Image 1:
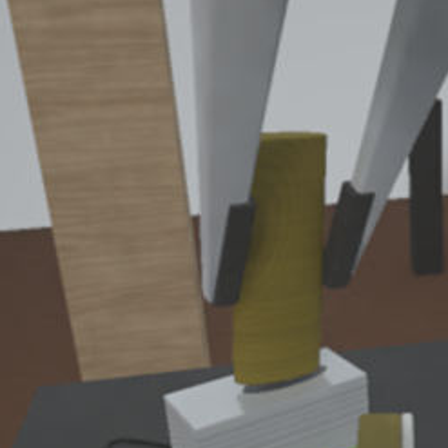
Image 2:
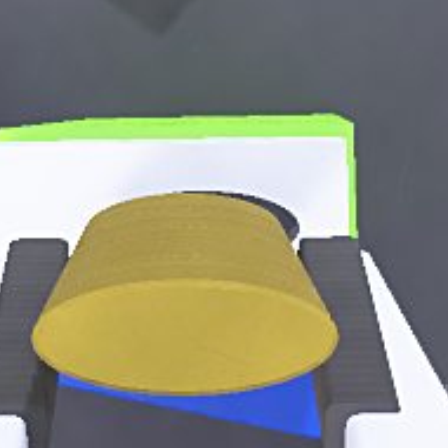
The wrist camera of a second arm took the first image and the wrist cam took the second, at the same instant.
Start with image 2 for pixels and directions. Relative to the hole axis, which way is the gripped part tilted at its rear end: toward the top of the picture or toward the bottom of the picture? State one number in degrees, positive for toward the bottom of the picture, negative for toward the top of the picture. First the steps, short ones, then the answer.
Leading end at (183, 229)
50 mm back along its center line: (184, 291)
If it were straight, that would be at (146, 272)
The difference has a component of 18.7 px toward the bottom of the picture
At about 9.02 px/mm, that's 18.7 / 9.02 = 2.1 mm
Its rear end leans asin(2.1 / 50) = 2° that way, so its leading end points toward the top of the picture
Final answer: 2
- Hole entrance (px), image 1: (285, 378)
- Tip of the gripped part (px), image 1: (277, 374)
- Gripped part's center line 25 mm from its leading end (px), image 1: (278, 299)
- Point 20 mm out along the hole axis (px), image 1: (280, 320)
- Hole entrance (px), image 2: (201, 228)
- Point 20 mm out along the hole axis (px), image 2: (191, 242)
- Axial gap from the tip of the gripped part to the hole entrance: 2.3 mm
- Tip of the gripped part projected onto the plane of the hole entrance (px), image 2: (184, 228)
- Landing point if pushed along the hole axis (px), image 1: (278, 380)
